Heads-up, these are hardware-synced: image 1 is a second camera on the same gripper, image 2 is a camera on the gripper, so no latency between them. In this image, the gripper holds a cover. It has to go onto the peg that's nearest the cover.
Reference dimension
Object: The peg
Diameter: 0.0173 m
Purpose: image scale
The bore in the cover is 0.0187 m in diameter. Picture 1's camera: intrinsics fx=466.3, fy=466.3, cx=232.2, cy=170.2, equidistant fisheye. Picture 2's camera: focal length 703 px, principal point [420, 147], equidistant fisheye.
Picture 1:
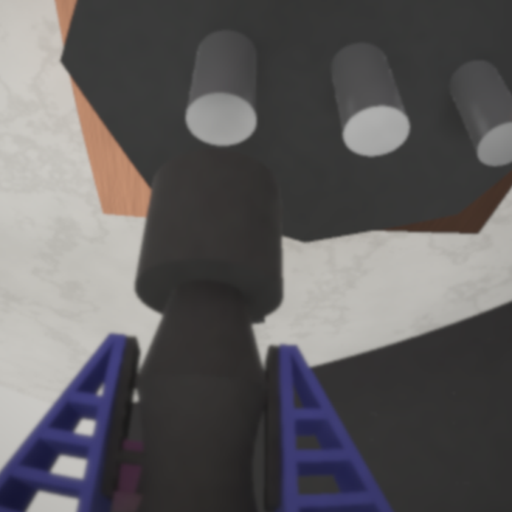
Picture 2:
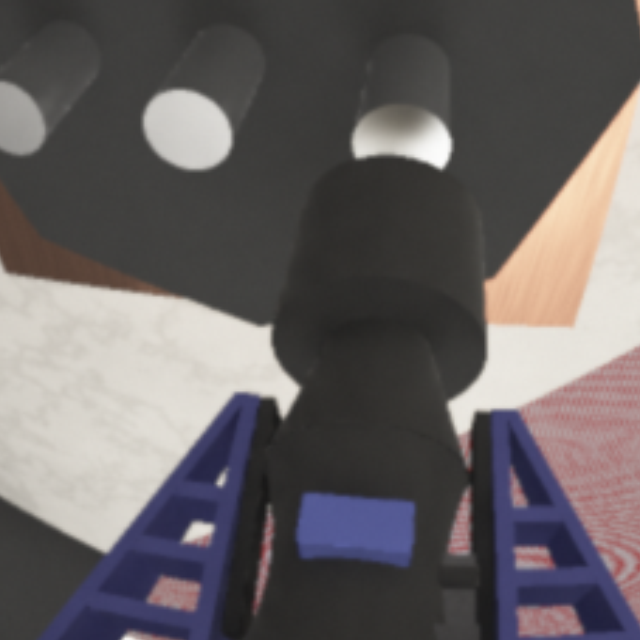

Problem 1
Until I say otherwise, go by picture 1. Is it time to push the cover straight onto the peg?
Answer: Yes. It's lined up and straight, so guide it straight on.
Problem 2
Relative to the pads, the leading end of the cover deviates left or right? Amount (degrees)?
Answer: 0°
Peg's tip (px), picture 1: [221, 120]
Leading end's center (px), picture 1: [216, 193]
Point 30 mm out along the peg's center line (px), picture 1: [212, 219]
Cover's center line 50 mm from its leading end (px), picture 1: [198, 433]
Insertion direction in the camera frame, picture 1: [0.04, -0.74, 0.67]
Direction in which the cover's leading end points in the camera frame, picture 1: [0.04, -0.75, 0.66]
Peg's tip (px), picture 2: [401, 145]
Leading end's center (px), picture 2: [391, 227]
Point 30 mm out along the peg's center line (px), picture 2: [390, 261]
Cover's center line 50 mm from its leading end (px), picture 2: [360, 535]
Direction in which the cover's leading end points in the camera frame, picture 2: [0.03, -0.55, 0.83]
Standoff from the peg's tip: 22.8 mm
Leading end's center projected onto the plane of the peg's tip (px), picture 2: [399, 144]
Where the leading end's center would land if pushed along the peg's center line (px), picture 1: [222, 121]
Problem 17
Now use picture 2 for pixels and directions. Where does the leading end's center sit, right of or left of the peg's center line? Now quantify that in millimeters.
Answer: Left, 0.3 mm
